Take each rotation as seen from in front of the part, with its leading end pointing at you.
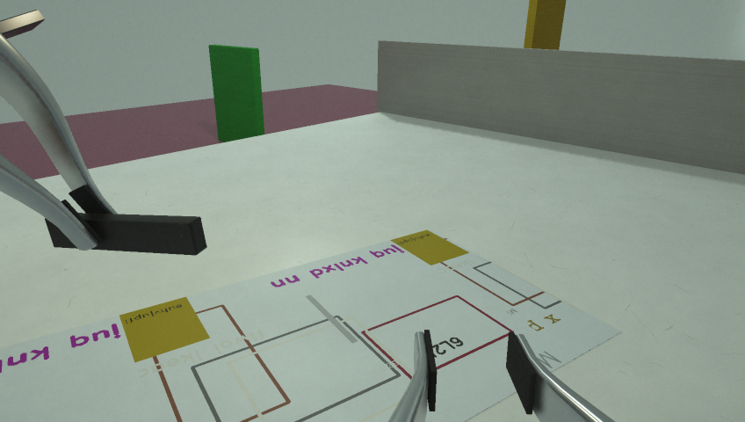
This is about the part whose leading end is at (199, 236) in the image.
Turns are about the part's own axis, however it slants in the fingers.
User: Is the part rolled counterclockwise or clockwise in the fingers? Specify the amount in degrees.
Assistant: clockwise, 14.0 degrees
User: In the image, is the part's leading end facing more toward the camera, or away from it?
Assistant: toward
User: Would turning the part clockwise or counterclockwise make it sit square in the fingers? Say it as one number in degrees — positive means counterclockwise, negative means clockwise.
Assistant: +14.0
